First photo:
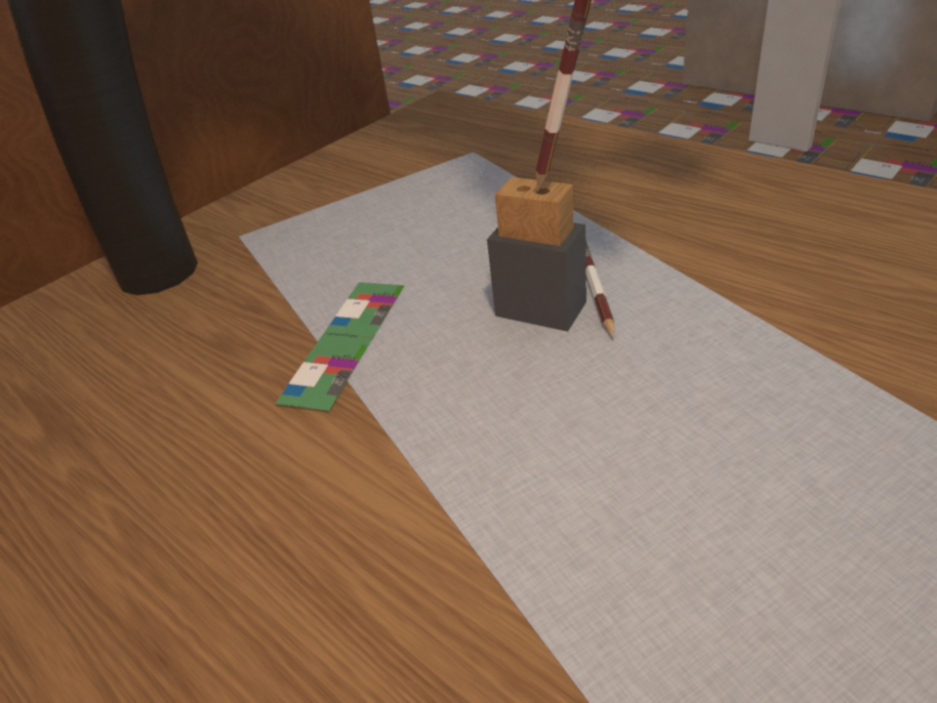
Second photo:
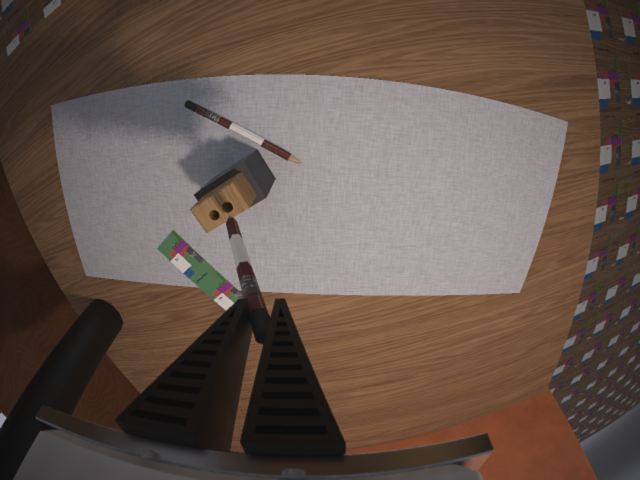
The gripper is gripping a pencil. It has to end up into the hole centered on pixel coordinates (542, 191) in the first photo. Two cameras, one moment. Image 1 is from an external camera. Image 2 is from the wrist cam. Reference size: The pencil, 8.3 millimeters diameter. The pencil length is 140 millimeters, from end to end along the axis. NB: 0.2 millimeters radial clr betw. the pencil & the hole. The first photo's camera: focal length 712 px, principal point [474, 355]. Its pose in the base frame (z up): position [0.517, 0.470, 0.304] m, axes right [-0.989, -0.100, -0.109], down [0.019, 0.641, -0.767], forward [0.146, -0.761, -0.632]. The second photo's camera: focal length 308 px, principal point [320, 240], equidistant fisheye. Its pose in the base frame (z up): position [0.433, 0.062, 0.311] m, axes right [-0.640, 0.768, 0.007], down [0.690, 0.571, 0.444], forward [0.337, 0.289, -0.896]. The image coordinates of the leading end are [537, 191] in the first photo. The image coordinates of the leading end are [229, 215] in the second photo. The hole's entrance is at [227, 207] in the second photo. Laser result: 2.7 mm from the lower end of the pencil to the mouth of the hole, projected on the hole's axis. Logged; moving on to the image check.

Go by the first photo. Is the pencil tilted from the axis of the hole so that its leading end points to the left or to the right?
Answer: left

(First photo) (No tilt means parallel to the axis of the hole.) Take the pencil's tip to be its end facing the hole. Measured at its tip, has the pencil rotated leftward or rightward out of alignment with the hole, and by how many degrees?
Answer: Leftward, 13°

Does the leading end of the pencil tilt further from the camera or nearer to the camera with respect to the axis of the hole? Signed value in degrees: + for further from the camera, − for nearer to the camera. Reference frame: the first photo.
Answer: 16

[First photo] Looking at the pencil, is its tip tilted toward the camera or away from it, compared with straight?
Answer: away

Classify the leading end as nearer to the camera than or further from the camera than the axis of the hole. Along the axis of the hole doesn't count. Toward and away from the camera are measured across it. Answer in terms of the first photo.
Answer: nearer

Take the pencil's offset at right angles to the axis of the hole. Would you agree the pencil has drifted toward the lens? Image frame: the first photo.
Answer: Yes

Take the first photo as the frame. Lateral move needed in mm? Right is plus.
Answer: 3.4 mm

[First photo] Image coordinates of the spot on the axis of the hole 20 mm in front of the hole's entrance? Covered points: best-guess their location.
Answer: [541, 161]

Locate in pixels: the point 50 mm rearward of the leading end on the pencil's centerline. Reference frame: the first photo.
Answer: [553, 124]

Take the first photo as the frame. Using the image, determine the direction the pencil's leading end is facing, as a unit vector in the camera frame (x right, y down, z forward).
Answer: [-0.11, 0.56, 0.82]

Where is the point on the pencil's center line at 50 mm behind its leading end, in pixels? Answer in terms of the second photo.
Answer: [236, 241]

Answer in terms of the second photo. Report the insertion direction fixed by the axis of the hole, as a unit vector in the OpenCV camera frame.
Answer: [-0.01, -0.44, 0.90]

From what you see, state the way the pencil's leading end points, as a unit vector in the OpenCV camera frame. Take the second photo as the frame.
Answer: [-0.35, -0.40, 0.85]

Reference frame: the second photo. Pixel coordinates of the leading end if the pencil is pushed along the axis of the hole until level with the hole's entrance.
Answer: [230, 213]

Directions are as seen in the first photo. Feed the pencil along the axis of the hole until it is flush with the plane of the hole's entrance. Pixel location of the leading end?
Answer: [537, 195]

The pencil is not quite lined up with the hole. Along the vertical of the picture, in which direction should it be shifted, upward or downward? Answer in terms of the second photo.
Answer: Upward

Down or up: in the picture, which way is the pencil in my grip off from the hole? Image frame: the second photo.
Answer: down
